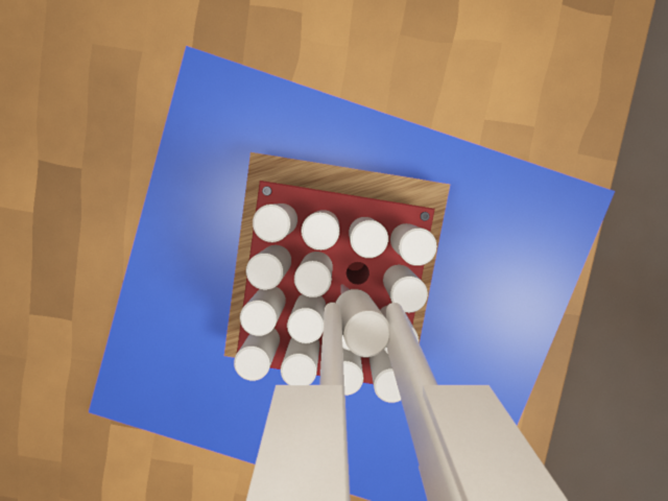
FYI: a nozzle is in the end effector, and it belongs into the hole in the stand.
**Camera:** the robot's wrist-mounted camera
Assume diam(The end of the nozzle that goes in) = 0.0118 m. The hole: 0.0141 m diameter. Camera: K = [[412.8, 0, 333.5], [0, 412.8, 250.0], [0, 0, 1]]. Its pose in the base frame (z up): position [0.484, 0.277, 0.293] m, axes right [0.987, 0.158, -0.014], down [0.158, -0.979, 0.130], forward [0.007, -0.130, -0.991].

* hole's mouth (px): (357, 273)
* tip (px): (342, 286)
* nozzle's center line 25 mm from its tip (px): (347, 296)
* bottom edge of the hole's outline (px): (357, 284)
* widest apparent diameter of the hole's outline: 23 px
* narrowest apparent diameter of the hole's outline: 23 px
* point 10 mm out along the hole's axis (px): (358, 276)
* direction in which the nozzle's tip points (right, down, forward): [-0.09, -0.13, 0.99]

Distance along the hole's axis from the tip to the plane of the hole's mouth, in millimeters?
Unclear when looking along the axis: probably 0 to 19 mm. A look from the side would help.
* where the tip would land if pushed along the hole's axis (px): (342, 285)

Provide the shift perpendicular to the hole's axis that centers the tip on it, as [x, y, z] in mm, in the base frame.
[7.9, 8.7, 0.0]

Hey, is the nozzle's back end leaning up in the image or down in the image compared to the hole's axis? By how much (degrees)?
0°

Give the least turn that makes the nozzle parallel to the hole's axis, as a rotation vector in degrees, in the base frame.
[1, -6, 0]

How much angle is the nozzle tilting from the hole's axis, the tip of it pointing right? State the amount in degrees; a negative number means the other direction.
-6

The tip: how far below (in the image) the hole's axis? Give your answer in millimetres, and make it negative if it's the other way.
7
